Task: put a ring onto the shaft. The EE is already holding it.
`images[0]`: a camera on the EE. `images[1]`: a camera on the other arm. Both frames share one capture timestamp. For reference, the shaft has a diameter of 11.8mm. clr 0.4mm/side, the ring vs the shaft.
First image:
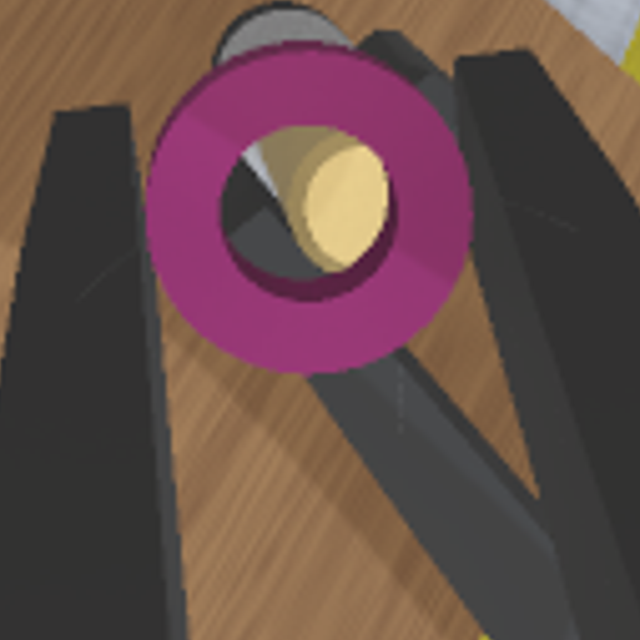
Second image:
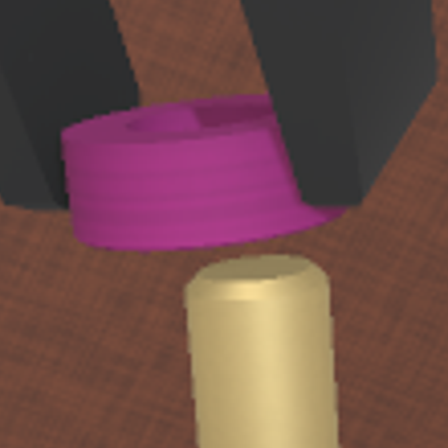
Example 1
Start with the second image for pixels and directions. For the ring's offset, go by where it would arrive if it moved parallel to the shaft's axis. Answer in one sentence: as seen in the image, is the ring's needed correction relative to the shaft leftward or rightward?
Its needed correction is rightward.
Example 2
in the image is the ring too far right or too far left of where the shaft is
too far left
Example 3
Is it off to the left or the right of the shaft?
left
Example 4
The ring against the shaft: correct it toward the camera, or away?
toward the camera
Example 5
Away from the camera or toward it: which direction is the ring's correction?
Toward the camera.
